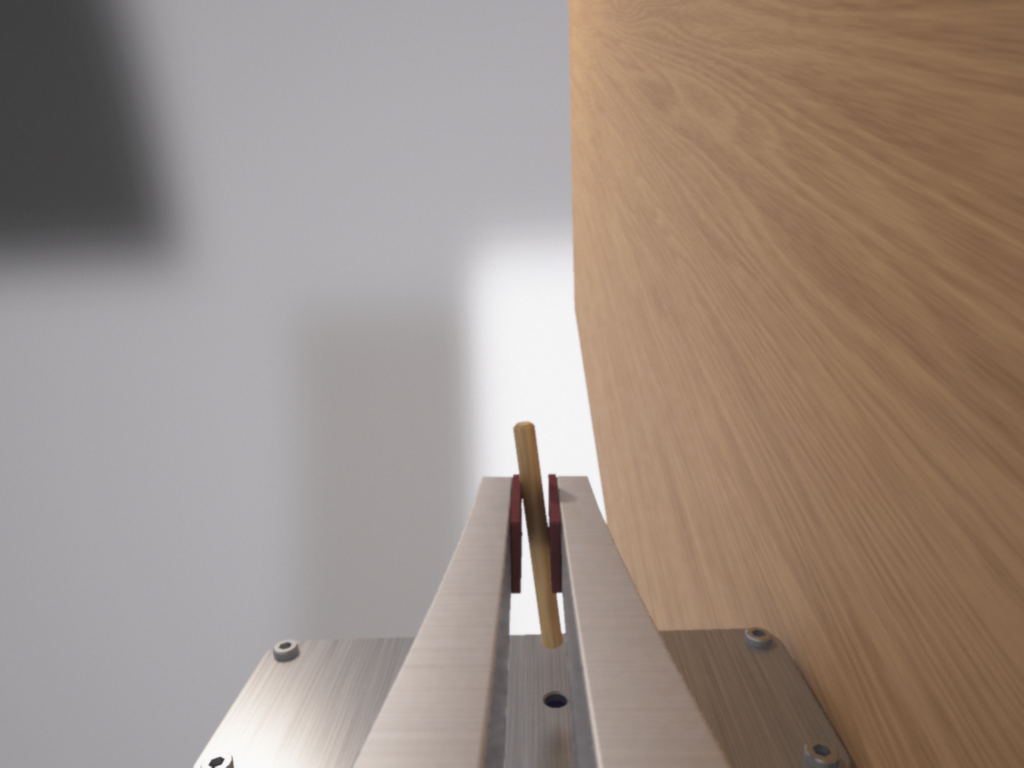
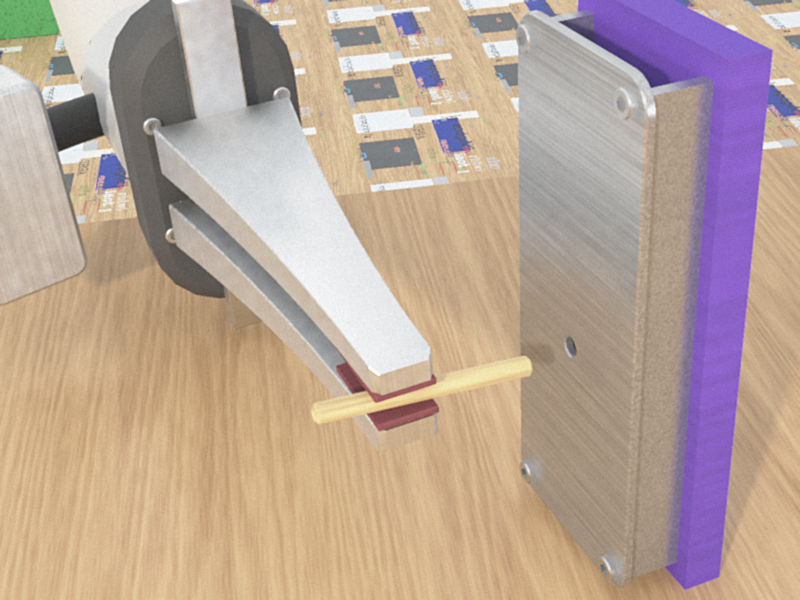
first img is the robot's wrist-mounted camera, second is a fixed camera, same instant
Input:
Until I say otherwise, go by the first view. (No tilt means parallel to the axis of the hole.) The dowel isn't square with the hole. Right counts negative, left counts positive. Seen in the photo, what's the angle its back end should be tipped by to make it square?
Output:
-5°

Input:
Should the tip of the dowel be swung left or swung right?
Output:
It should be swung left.

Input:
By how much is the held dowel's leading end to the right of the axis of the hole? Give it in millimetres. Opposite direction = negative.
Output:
0

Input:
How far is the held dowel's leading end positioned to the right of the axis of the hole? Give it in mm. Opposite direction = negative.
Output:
0

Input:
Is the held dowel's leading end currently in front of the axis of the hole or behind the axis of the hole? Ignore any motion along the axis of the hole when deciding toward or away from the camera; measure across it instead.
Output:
Behind

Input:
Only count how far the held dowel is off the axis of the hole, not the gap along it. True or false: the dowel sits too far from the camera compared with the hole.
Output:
True
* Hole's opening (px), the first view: [555, 699]
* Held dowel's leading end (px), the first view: [552, 645]
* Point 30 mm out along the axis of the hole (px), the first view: [550, 569]
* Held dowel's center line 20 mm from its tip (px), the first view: [541, 558]
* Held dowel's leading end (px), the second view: [529, 365]
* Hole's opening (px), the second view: [570, 346]
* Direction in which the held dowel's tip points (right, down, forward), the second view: [0.92, -0.18, 0.35]
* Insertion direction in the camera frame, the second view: [0.92, -0.25, 0.31]
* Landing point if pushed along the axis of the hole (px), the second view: [575, 351]
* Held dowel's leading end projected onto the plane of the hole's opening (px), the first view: [554, 692]

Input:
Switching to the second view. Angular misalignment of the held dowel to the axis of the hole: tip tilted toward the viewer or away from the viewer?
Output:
Away

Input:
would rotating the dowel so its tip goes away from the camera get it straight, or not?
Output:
no
